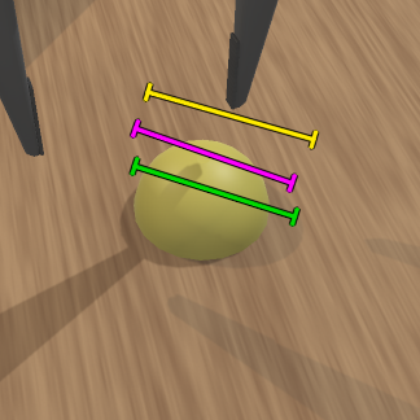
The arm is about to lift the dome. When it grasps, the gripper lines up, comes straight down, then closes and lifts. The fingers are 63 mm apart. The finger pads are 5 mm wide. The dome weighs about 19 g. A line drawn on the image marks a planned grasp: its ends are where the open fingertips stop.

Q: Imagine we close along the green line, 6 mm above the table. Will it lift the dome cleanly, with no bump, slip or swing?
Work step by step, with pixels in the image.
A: Open fingertips: (134, 166) and (294, 216)
Way in: clear.
The fingers overlap it by 19 mm from their tips.
Width at the pads: 47 mm
Once gripped, the pads press on it about 15° from head-on.
Weight: about 19 g
Center of mass: (202, 190), 4 mm horizontally from the middle of where it's gripped
The pads can hold that.
Answer: Yes.
